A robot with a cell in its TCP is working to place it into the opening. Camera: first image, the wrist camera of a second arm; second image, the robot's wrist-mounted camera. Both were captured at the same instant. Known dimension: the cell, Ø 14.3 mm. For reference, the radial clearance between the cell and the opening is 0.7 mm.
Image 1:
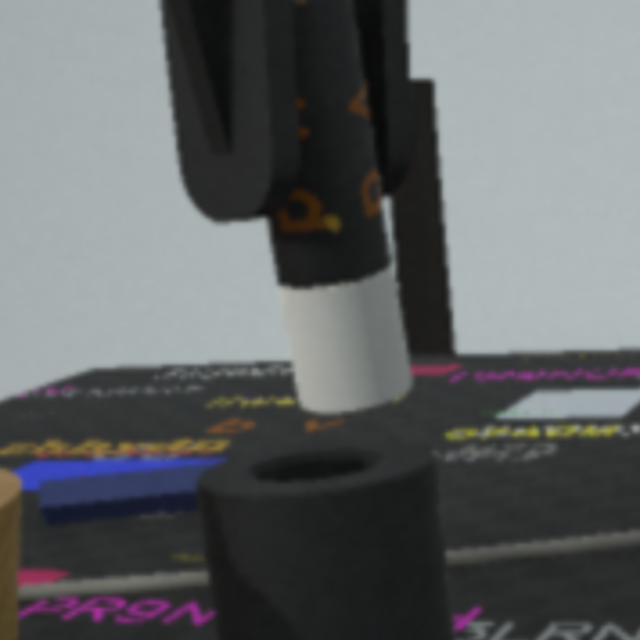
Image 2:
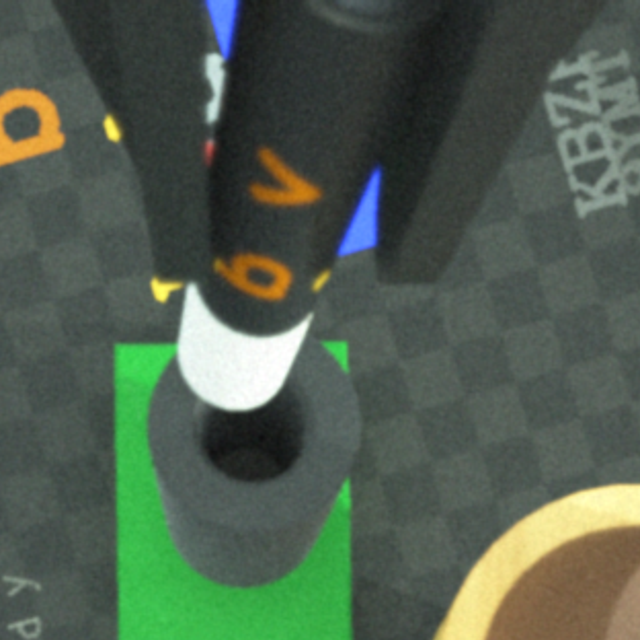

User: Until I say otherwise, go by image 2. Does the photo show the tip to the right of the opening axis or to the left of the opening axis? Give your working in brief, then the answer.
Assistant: Tip at [232, 356], opening at [253, 425]
Gap along the axis ≈ 8.5 mm
Pushed straight in, it lands at [231, 387]
Its miss has a component of 25.3 px to the left
Scale that way ≈ 7.0 px/mm
Offset = 25.3 / 7.0 = 3.6 mm
So: left
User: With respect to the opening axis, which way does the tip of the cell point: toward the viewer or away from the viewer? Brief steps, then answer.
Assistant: Tip at [232, 356]
30 mm back along its center line: [288, 171]
If it were straight, that would be at [239, 178]
The difference has a component of 13.3 px away from the viewer
At about 11.19 px/mm, that's 13.3 / 11.19 = 1.2 mm
Its tail end leans asin(1.2 / 30) = 2° that way, so its tip points toward the viewer
So: toward
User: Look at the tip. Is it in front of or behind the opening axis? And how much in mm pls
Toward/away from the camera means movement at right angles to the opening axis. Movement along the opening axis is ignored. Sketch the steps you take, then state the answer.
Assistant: Image 2: tip at [232, 356], opening at [253, 425]
Image 1: tip at [356, 395], opening at [315, 465]
Let g be the gap along the axis, d the offset away from image 2's camera, and s the offset to the right in image 2
s ≈ -3.6 mm
In image 2 it looks 7.9 mm out along the axis: 0.4 g + 0.92 d + 0.04 s = 7.9
In image 1 it looks 8.0 mm out along the axis: 0.98 g - 0.15 d - 0.14 s = 8.0
Solving: g = 8.4 mm, d = 5.1 mm
So: behind, 5.1 mm
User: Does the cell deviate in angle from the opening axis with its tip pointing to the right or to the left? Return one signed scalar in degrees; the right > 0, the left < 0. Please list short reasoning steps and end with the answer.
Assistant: Tip at [232, 356]
30 mm back along its center line: [288, 171]
If it were straight, that would be at [239, 178]
The difference has a component of 48.2 px to the right
At about 11.16 px/mm, that's 48.2 / 11.16 = 4.3 mm
Its tail end leans asin(4.3 / 30) = 8° that way, so its tip points to the left
So: -8
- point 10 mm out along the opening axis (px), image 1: [306, 387]
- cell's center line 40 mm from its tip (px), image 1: [303, 79]
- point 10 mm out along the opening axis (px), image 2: [257, 391]
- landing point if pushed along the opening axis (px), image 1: [363, 461]
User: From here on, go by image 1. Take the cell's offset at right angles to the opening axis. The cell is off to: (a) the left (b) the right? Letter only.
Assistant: b
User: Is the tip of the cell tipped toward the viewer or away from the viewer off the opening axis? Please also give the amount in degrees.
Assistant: away, 7 deg
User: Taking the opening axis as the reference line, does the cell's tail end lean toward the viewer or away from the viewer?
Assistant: toward
